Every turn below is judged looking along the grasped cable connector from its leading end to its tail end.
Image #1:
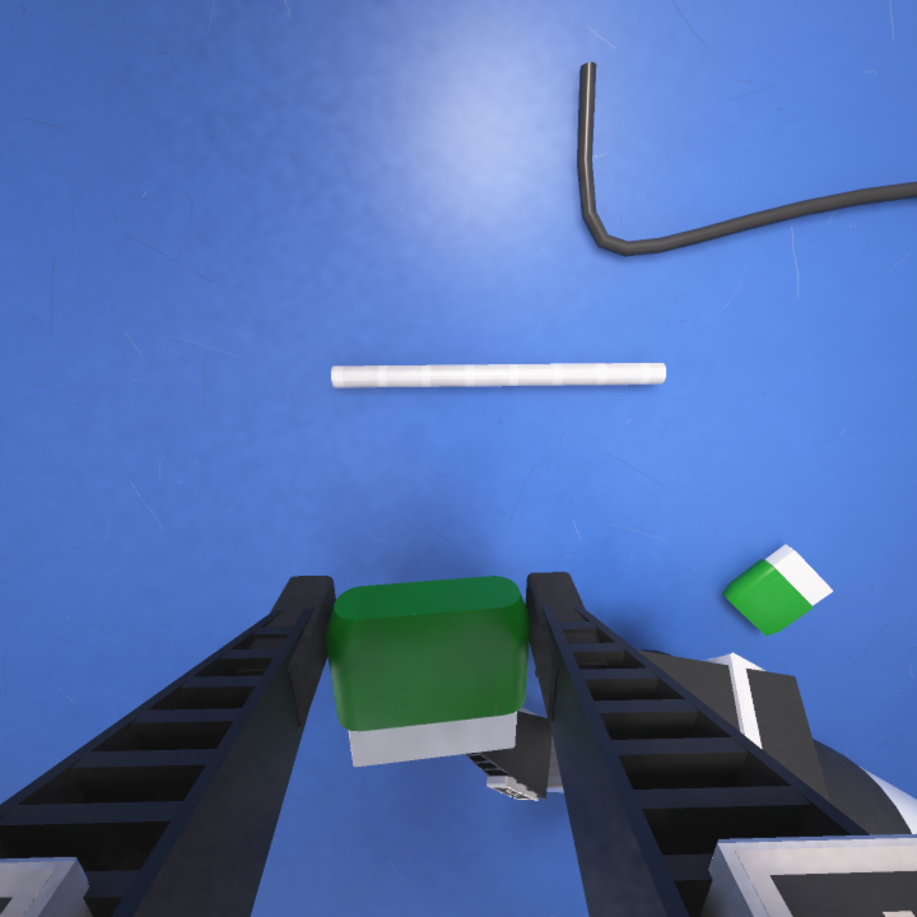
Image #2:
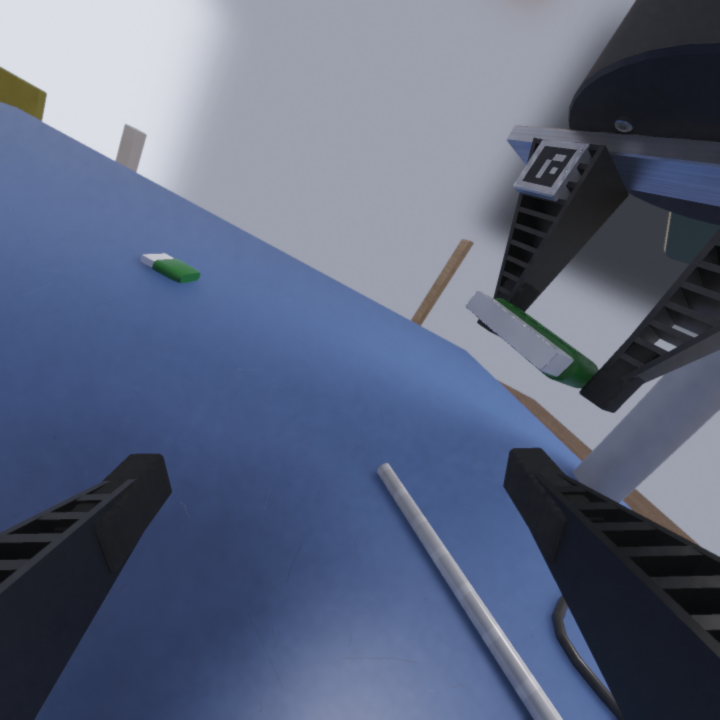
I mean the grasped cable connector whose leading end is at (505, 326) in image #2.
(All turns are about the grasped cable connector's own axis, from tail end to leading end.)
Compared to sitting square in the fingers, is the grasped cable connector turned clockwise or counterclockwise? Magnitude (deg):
5 degrees clockwise

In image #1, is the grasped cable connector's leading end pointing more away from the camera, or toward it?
away

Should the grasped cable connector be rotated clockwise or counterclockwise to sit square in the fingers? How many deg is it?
5 degrees counterclockwise
